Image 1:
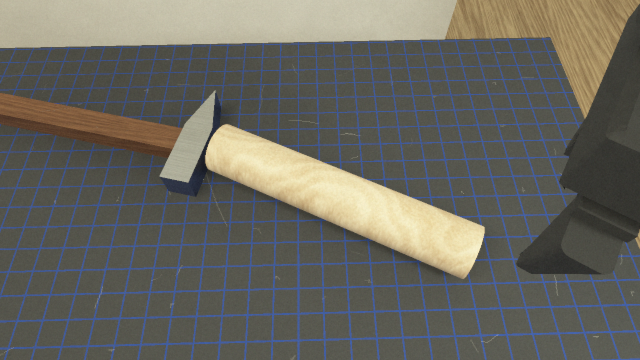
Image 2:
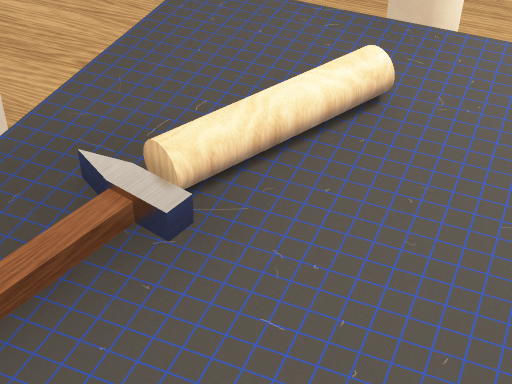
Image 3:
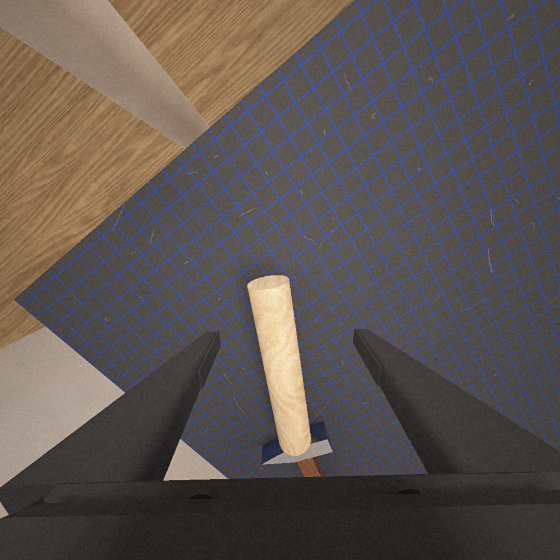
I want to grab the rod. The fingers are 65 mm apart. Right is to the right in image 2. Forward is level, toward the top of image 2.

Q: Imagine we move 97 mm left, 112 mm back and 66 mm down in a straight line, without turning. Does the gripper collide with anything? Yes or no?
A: No
